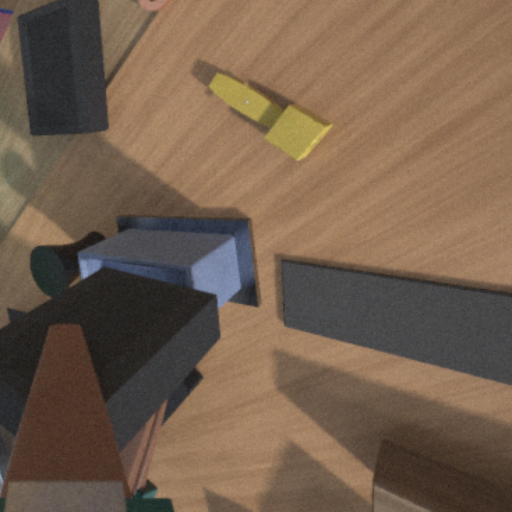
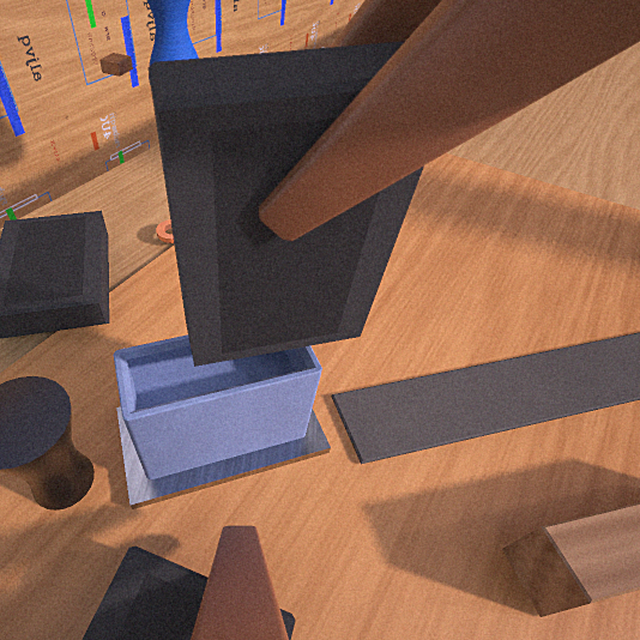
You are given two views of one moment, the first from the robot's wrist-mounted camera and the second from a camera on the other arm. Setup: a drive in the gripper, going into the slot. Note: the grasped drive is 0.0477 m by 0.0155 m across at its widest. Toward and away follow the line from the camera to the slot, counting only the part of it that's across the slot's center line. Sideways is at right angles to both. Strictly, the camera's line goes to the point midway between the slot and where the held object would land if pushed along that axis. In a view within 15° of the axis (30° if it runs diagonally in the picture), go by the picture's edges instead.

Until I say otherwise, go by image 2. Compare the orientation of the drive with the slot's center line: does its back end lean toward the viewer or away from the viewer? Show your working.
If it were straight, the drive would be seen about 42° from end-on
It's seen about 39° from end-on
Its back end leans 42 - 39 = 3° toward the viewer, so its leading end points away from the viewer
Final answer: toward

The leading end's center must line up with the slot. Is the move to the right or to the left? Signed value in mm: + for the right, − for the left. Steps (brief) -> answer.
Leading end at (271, 332), slot at (216, 360)
Gap along the axis ≈ 5.6 mm
Pushed straight in, it lands at (270, 345)
Its miss has a component of 53.8 px to the right
Scale that way ≈ 3.38 px/mm
Offset = 53.8 / 3.38 = 15.9 mm
Final answer: -15.9

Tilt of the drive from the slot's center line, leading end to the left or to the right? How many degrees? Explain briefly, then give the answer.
Leading end at (271, 332)
50 mm back along its center line: (288, 174)
If it were straight, that would be at (287, 167)
The difference has a component of 0.1 px to the right
At about 5.04 px/mm, that's 0.1 / 5.04 = 0.0 mm
Its back end leans asin(0.0 / 50) = 0° that way
Final answer: 0°

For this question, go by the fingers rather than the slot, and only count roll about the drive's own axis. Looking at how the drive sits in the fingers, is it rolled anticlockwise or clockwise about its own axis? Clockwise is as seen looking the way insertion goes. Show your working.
Across its leading end, its midline runs from (194, 346) to (345, 320)
Square in the fingers, that would run from (193, 336) to (349, 329)
So it's rolled about 9° anticlockwise
Final answer: anticlockwise

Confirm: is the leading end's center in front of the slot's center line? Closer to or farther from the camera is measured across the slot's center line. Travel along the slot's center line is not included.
no

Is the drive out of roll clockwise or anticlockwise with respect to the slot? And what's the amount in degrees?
4° clockwise

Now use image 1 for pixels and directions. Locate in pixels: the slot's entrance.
(130, 286)

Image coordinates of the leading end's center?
(158, 296)

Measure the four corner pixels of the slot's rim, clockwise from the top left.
(83, 259), (182, 273), (188, 320), (89, 296)

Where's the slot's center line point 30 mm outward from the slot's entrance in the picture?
(81, 317)

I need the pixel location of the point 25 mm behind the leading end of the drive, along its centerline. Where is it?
(116, 329)

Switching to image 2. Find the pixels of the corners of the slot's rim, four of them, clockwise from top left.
(125, 356), (286, 320), (308, 364), (134, 407)

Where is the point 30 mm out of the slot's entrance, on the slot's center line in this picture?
(212, 282)

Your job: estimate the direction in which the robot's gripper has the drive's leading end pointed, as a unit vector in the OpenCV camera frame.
[0.00, 0.60, 0.80]

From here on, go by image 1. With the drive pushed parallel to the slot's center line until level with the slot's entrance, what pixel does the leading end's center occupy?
(165, 291)
